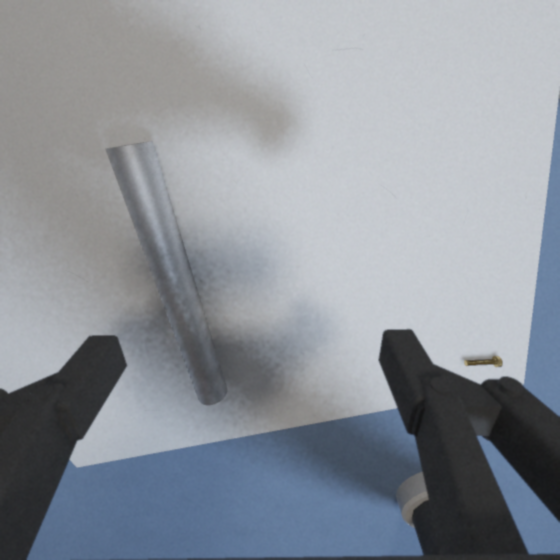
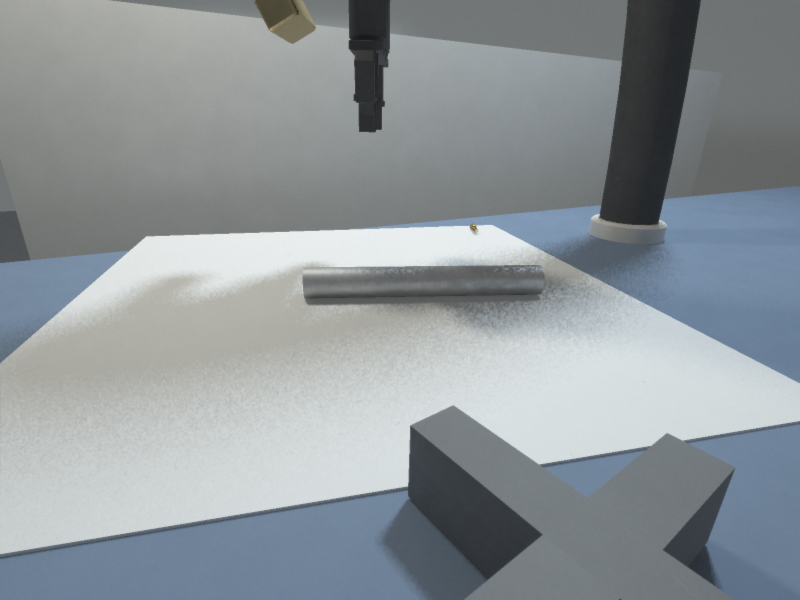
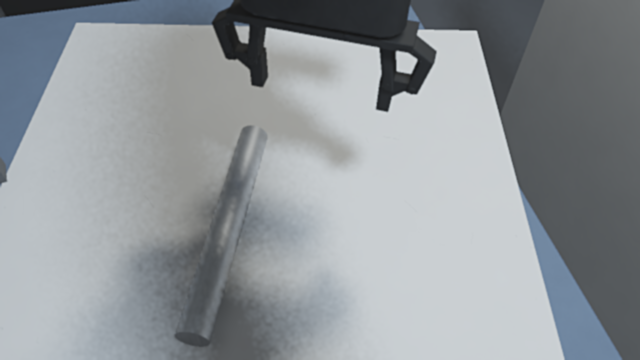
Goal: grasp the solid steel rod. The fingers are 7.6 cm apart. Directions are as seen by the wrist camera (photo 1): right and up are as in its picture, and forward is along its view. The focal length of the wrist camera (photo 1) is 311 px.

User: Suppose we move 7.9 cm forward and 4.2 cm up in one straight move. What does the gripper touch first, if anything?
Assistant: Nothing

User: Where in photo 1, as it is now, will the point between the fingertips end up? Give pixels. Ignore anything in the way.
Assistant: (264, 239)

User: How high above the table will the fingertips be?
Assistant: 3.5 cm

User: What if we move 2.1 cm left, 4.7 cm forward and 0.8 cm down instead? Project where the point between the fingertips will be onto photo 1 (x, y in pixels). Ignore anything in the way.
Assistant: (213, 342)

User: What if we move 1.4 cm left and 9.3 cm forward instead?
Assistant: (242, 313)

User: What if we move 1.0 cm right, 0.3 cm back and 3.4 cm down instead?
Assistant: (285, 467)

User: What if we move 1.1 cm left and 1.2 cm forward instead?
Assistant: (220, 340)
